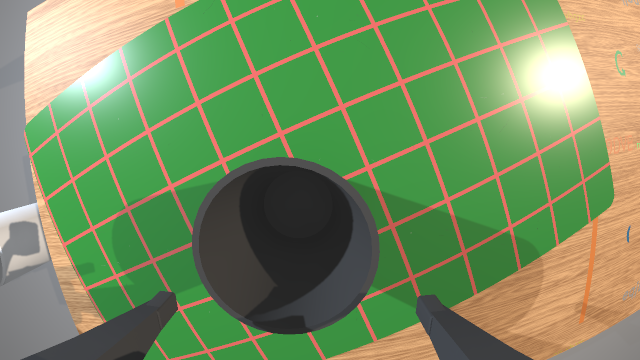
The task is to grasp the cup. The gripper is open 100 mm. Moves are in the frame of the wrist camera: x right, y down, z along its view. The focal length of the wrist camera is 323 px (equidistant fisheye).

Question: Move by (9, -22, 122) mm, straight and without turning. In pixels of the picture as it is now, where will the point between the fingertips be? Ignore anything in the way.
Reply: (317, 218)

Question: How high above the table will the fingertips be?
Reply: 12 mm

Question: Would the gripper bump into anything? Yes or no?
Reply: Yes

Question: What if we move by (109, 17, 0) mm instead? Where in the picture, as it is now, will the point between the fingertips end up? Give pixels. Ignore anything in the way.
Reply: (526, 324)

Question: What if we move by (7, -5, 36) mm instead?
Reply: (313, 272)

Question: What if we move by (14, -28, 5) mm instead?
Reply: (328, 239)
